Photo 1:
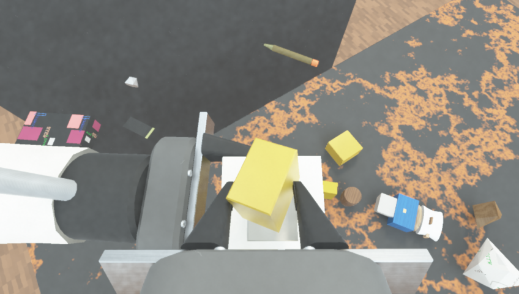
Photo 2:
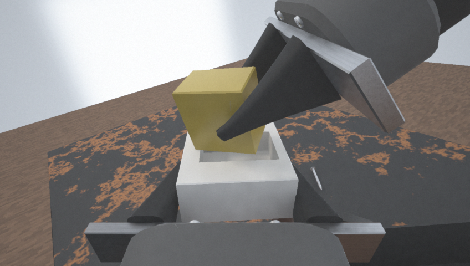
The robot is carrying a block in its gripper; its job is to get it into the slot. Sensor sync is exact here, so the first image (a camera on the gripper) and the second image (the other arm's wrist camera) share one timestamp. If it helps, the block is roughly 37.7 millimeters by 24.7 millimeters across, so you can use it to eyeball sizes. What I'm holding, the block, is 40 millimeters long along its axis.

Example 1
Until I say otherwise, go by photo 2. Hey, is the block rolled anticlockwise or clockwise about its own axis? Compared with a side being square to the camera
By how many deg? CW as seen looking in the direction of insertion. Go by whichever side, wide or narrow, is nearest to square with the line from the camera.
clockwise, 29 degrees

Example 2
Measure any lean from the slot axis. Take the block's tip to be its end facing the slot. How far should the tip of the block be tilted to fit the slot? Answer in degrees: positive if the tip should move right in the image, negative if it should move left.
-12°

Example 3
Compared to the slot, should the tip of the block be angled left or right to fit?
Left.

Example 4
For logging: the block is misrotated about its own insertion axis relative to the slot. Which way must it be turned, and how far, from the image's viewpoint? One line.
counterclockwise 23 degrees

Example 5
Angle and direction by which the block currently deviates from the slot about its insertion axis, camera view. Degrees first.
23° clockwise

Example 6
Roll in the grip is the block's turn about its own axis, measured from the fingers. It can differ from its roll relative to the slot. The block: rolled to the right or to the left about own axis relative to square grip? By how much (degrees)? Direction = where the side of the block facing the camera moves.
left, 24 degrees

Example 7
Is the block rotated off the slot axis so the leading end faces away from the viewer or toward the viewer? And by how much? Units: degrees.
away, 10 degrees
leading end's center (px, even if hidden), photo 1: (272, 197)
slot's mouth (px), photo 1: (271, 204)
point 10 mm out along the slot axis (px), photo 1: (272, 203)
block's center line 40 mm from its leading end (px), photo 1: (262, 173)
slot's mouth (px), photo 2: (237, 145)
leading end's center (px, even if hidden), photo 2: (231, 138)
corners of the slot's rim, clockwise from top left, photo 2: (202, 133), (269, 131), (279, 159), (198, 162)
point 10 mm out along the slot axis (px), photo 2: (237, 131)
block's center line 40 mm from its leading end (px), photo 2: (214, 80)
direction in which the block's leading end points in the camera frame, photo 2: [0.21, 0.76, 0.62]
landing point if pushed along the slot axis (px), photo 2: (231, 145)
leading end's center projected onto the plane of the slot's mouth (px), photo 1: (271, 198)

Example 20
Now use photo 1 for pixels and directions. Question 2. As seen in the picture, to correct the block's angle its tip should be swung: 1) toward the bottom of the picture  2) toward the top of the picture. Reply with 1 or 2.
2

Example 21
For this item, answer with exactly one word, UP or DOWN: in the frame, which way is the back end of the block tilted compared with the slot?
UP

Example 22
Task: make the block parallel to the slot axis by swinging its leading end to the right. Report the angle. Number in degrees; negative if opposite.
-9

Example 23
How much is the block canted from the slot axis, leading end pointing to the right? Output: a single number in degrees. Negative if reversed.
9
